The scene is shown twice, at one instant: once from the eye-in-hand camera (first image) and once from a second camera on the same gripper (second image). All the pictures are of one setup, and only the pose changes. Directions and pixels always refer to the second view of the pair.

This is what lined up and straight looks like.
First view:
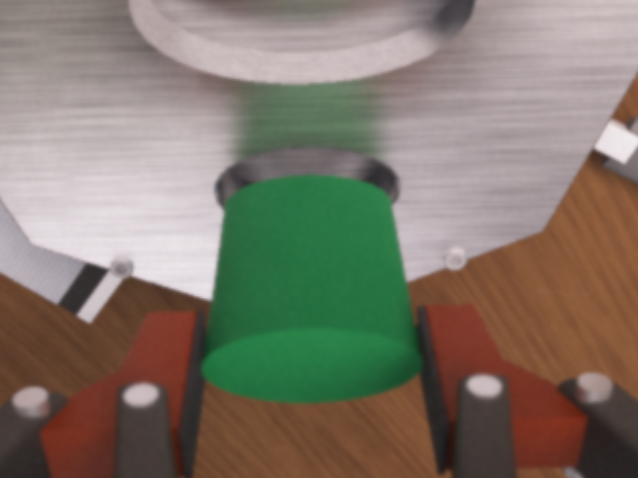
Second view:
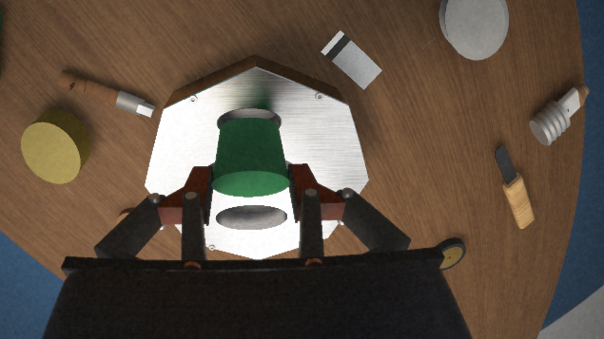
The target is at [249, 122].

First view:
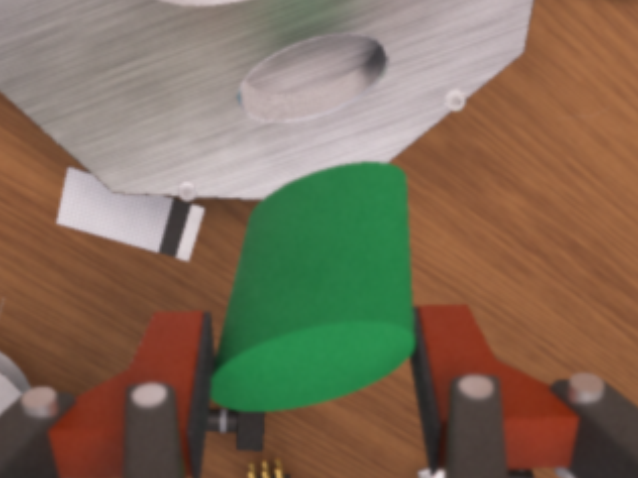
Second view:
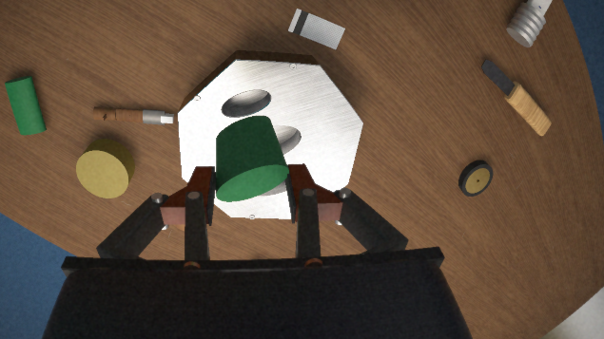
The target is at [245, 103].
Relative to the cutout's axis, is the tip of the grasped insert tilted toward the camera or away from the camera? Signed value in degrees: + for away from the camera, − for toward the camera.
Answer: 1
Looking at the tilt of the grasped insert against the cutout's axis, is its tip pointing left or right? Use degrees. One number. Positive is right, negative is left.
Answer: -4
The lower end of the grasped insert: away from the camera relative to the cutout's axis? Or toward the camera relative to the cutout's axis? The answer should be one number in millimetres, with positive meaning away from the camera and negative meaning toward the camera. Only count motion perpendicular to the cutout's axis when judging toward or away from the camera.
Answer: -6.0
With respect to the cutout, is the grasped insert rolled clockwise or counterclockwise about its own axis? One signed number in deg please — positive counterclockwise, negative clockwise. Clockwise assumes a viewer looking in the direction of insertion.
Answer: 3
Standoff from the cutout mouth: 57.1 mm

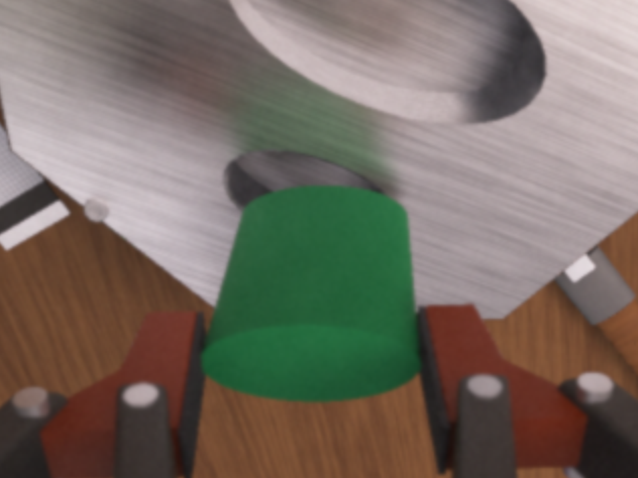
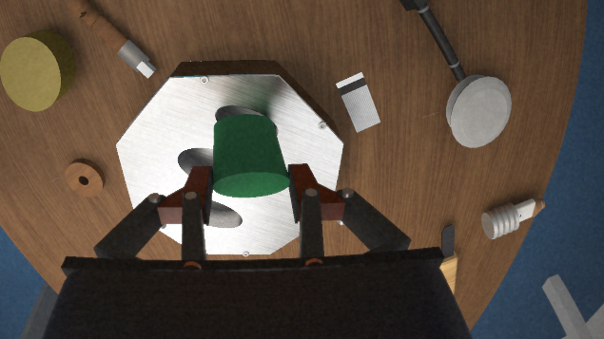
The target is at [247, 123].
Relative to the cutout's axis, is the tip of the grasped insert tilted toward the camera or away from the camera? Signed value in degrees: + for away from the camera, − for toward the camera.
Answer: -1
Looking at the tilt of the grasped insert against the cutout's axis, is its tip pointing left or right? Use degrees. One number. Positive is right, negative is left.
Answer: -6
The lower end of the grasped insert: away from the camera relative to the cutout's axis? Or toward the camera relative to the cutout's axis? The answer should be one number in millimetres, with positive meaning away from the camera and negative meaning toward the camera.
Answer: -1.2
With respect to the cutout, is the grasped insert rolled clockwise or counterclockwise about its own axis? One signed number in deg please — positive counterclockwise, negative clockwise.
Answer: 23
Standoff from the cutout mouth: 4.5 mm

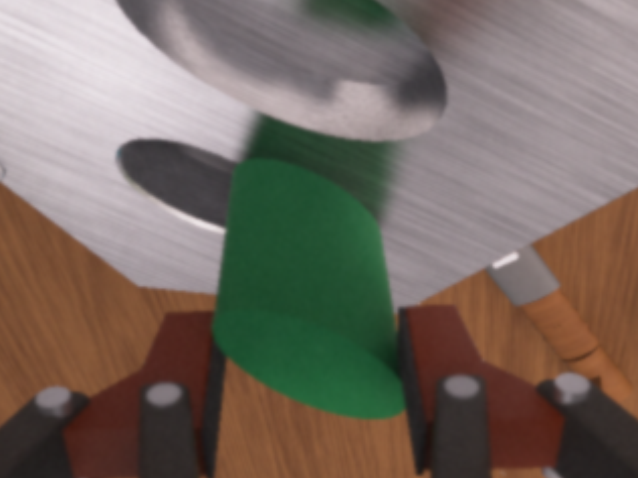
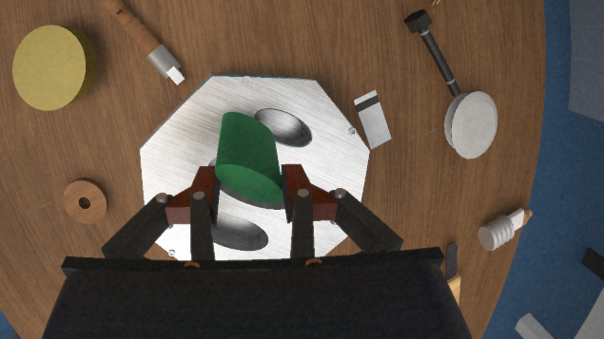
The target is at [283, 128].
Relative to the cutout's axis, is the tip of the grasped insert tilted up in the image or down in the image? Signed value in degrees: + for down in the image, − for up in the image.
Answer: -13
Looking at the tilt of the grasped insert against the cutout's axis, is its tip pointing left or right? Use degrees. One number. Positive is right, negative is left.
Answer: 6
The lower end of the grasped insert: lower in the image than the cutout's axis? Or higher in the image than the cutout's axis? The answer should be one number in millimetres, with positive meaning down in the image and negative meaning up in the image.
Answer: -0.8
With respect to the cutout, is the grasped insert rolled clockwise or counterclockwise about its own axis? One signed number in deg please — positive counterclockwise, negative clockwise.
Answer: -5
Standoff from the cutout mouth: 2.0 mm
